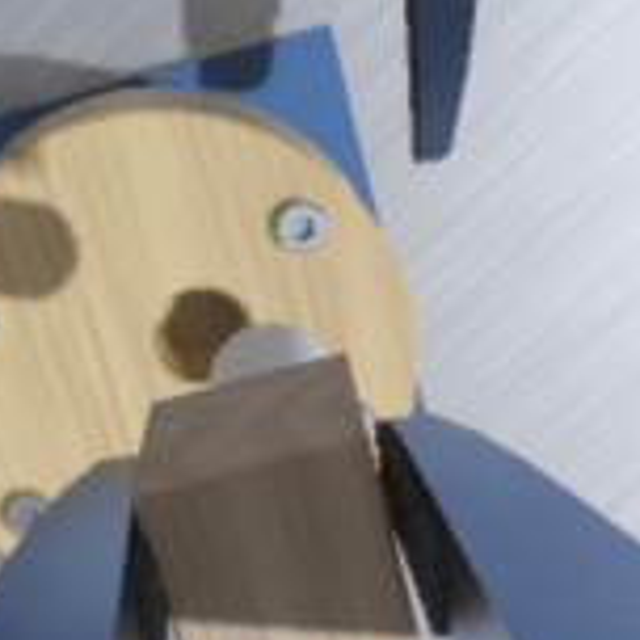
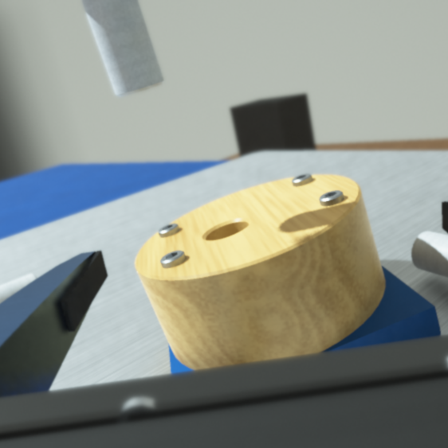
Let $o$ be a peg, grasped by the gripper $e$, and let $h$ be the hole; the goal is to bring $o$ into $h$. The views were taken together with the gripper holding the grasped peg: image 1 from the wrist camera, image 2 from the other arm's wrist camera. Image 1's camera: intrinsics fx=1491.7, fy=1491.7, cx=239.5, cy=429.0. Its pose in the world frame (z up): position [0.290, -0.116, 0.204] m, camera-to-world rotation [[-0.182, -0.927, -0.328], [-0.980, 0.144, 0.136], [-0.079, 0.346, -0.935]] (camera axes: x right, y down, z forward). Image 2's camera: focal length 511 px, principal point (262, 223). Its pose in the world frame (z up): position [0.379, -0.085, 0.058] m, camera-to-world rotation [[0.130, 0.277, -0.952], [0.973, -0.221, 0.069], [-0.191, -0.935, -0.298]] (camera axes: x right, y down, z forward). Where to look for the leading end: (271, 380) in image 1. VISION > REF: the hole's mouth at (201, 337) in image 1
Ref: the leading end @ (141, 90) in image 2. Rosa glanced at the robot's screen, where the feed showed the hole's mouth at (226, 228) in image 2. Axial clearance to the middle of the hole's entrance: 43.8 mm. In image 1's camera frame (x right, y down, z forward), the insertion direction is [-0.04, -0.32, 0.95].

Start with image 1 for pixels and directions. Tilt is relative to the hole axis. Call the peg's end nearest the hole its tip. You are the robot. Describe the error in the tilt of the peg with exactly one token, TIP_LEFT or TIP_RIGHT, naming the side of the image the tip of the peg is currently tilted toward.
TIP_RIGHT
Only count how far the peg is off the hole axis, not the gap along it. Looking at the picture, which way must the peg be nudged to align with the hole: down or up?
Down
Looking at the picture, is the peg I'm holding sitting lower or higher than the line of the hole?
higher
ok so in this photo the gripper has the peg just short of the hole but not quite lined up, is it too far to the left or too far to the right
too far to the right
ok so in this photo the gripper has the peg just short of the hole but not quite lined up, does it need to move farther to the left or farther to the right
farther to the left
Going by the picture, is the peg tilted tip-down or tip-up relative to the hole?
tip-down
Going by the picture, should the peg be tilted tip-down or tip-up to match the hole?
tip-up
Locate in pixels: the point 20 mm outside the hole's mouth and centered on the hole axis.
(204, 380)
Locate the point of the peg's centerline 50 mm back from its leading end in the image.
(277, 560)
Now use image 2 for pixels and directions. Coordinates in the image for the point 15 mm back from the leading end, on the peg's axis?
(119, 28)
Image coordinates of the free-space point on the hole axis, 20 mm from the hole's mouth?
(202, 164)
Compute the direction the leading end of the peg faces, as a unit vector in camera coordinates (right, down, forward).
[0.26, 0.90, 0.35]
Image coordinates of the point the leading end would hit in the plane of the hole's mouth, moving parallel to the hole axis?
(201, 244)
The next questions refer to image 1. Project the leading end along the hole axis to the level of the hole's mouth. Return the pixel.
(251, 286)
